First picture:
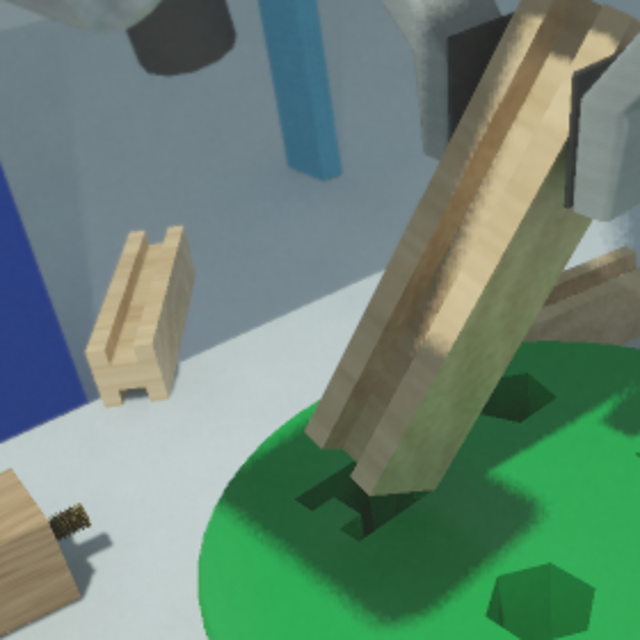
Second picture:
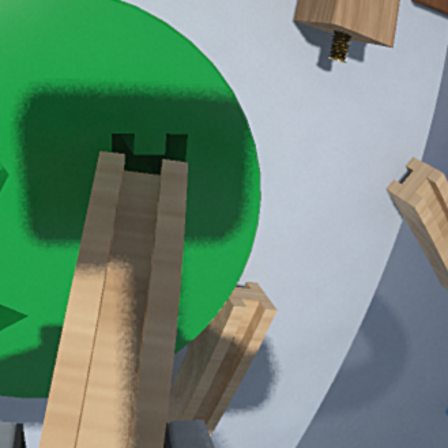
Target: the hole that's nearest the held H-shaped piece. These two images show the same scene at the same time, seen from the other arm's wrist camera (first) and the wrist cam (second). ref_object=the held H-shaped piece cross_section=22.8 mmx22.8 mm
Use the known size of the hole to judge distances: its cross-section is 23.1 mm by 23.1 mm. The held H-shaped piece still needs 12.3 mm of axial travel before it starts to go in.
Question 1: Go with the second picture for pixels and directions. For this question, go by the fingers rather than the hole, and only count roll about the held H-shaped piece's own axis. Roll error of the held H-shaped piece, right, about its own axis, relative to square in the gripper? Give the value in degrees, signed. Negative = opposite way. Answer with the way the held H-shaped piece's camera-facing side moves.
-1
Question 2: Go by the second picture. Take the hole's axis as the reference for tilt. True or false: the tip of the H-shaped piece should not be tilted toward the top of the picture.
True
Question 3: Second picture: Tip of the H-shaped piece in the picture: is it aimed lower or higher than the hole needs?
higher
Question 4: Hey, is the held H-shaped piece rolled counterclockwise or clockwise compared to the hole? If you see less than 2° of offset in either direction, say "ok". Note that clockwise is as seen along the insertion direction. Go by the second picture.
ok
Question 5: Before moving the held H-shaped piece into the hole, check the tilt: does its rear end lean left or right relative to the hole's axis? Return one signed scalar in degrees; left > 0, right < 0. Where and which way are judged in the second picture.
14
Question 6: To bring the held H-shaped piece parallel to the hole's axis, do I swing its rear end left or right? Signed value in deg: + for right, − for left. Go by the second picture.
14
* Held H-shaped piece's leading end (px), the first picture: [370, 461]
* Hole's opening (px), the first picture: [363, 494]
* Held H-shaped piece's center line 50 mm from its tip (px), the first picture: [479, 261]
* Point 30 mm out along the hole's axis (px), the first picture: [344, 386]
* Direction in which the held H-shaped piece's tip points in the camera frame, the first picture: [-0.45, 0.80, 0.39]
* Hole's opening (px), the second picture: [148, 170]
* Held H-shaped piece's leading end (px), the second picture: [140, 184]
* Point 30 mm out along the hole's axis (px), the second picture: [175, 209]
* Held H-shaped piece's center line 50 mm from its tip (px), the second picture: [115, 360]
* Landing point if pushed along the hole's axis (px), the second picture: [132, 170]
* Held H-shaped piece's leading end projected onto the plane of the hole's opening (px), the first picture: [377, 503]
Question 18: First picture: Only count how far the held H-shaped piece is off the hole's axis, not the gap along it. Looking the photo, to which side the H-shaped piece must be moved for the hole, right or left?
Left
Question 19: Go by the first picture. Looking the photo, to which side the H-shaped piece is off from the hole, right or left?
Right
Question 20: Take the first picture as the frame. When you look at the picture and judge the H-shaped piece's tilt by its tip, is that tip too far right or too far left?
The tip is too far left.
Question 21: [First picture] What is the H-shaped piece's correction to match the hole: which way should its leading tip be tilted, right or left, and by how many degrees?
Right, 34 degrees
